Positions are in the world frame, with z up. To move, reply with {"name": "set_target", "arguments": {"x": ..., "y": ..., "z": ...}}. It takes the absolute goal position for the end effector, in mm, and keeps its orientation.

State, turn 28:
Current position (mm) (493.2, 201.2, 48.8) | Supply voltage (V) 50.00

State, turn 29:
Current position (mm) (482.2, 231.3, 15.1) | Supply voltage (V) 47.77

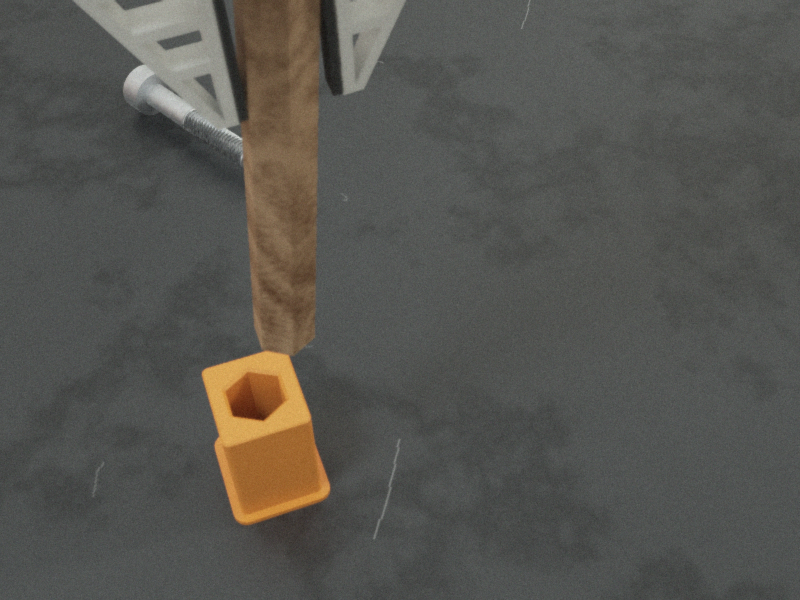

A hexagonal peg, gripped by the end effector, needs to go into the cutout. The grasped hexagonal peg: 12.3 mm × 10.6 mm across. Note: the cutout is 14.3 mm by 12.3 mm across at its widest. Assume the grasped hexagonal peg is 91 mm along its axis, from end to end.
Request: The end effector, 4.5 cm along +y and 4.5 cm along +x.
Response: {"name": "set_target", "arguments": {"x": 527.2, "y": 276.3, "z": 15.1}}
